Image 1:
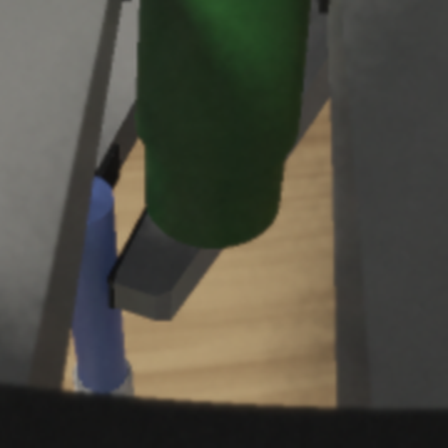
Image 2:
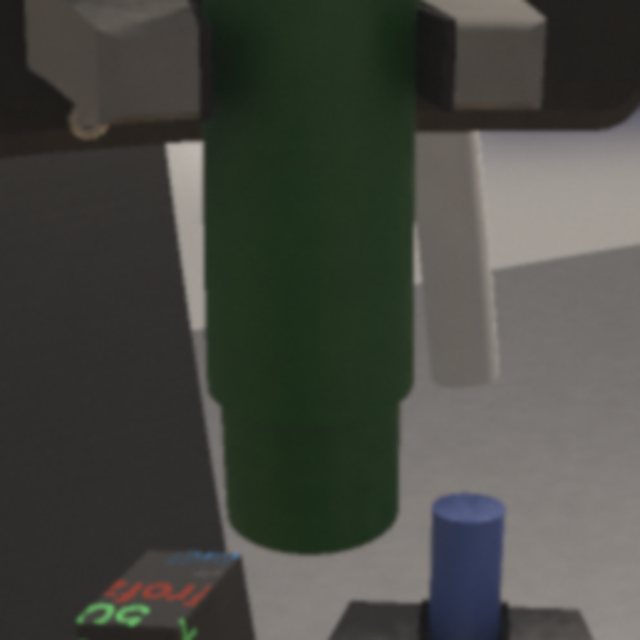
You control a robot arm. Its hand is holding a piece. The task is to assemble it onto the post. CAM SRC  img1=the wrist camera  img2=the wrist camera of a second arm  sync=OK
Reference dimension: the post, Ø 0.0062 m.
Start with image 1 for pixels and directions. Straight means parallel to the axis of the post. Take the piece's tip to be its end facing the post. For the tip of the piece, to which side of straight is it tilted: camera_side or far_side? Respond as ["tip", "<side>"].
["tip", "camera_side"]
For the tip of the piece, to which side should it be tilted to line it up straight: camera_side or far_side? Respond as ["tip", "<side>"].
["tip", "far_side"]
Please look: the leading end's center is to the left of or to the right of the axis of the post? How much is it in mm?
right, 13 mm
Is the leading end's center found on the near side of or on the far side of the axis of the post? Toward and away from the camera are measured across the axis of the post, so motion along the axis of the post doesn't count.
near side
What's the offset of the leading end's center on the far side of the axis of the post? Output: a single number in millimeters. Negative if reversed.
-1
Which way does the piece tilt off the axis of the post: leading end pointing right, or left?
left
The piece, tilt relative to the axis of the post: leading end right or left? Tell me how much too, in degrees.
left, 1.7°
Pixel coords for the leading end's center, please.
(212, 199)
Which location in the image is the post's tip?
(83, 198)
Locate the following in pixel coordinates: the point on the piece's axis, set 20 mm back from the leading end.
(221, 53)
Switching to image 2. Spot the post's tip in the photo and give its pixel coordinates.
(468, 507)
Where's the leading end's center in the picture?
(312, 512)
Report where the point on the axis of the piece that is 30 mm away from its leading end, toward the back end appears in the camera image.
(308, 139)
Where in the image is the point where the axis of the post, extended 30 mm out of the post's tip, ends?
(482, 142)
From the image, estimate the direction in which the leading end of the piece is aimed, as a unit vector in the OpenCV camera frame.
[-0.04, 0.86, 0.51]
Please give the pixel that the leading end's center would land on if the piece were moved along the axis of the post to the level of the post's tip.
(313, 521)
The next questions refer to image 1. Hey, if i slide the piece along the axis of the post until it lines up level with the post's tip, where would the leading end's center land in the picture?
(212, 204)
